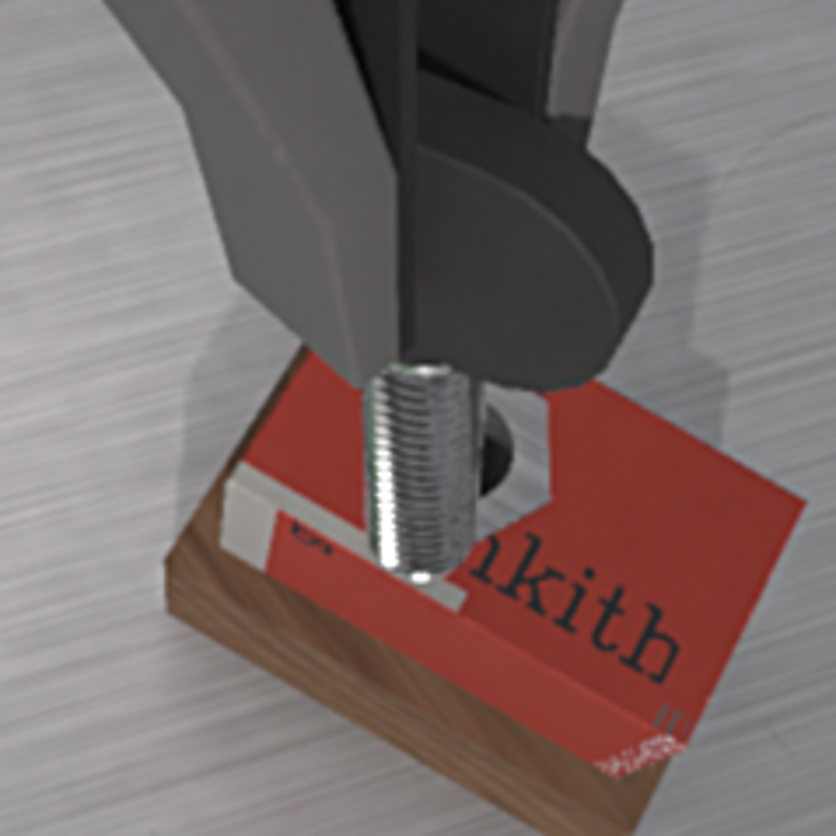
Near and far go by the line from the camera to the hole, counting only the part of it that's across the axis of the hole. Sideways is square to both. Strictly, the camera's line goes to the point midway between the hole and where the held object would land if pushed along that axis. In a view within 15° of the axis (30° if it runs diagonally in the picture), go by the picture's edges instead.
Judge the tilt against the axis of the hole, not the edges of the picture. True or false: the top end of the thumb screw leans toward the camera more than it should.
False

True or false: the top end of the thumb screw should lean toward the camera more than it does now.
True

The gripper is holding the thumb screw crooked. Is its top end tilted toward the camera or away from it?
away

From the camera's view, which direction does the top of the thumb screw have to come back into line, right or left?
Right

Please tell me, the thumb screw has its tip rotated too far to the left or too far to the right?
Too far to the right.

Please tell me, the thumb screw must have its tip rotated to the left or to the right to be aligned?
To the left.

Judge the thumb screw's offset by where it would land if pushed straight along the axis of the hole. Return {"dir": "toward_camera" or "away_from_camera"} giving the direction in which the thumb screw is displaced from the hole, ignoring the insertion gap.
{"dir": "toward_camera"}
